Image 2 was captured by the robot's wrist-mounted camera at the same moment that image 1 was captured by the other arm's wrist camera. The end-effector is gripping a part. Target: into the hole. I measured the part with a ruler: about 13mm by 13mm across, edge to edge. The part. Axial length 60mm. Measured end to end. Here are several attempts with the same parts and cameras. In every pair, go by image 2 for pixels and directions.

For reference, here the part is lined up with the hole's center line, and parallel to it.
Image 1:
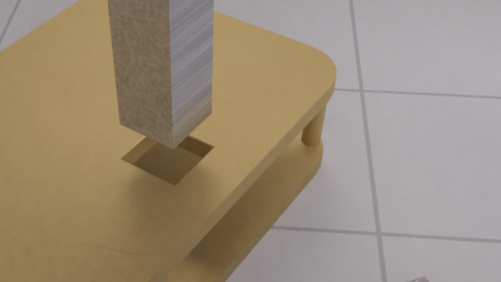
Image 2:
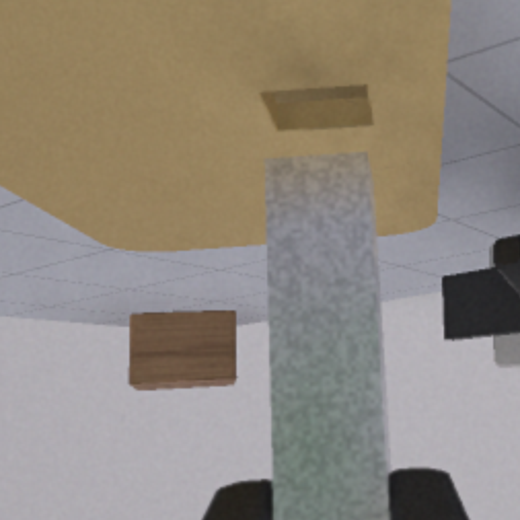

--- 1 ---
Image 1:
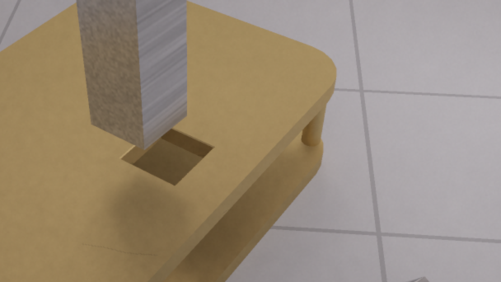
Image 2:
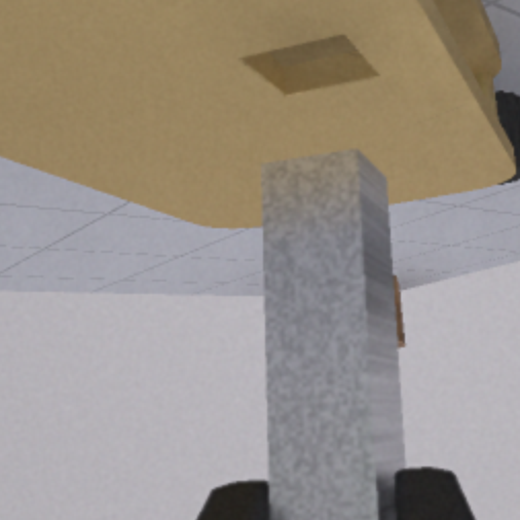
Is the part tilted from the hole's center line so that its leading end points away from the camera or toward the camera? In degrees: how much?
Away, 2°
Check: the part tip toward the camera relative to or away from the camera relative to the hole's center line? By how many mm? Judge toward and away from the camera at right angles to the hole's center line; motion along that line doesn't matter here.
Away, 6.4 mm
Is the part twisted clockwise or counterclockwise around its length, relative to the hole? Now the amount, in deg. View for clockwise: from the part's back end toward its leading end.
Clockwise, 1°
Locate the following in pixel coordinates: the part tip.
x=326, y=170
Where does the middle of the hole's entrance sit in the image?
x=312, y=68

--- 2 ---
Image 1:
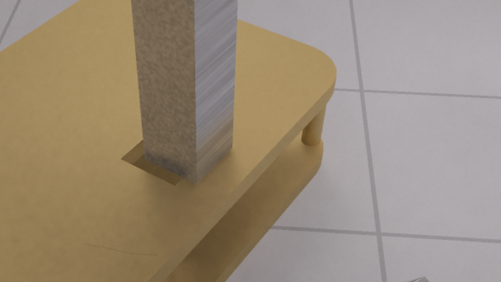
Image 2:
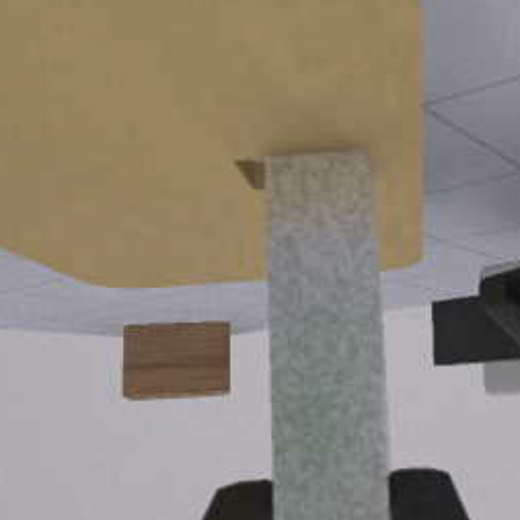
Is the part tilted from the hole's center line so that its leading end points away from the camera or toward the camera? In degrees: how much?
Toward, 1°
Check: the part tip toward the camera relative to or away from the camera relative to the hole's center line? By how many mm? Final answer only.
Toward, 2.6 mm
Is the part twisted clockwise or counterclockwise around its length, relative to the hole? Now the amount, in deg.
0°
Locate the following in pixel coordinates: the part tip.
x=322, y=168
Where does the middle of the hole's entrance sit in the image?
x=295, y=173

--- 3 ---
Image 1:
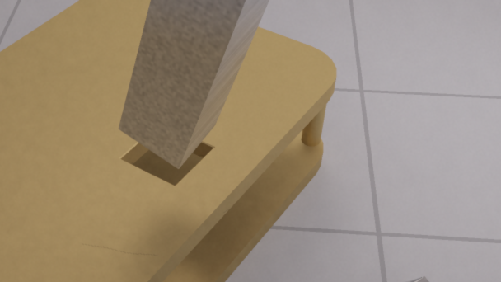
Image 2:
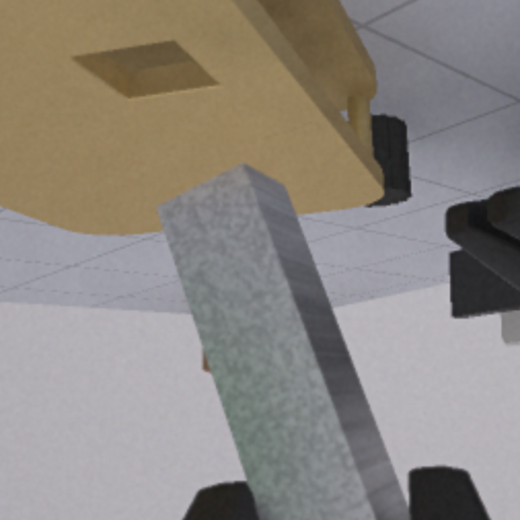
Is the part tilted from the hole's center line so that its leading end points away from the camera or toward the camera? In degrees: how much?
Away, 7°
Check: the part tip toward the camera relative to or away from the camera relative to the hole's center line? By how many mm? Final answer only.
Away, 4.4 mm
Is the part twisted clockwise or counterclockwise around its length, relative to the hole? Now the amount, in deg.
Counterclockwise, 5°
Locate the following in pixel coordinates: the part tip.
x=223, y=195
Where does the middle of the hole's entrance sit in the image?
x=149, y=72

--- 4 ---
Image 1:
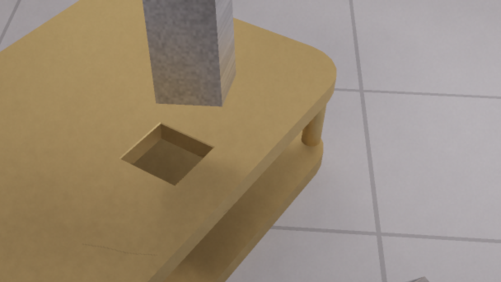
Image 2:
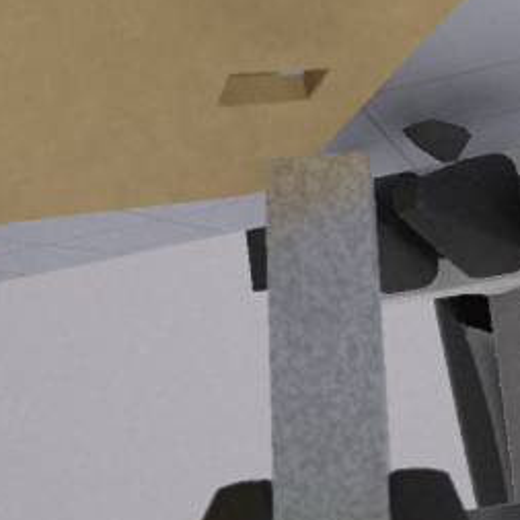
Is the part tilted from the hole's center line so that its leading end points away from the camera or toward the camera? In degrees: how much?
Away, 7°
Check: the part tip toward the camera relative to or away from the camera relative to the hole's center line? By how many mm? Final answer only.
Toward, 4.9 mm
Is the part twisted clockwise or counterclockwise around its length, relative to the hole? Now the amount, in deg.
Counterclockwise, 21°
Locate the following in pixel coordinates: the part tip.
x=322, y=171
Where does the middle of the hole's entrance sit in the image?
x=272, y=89
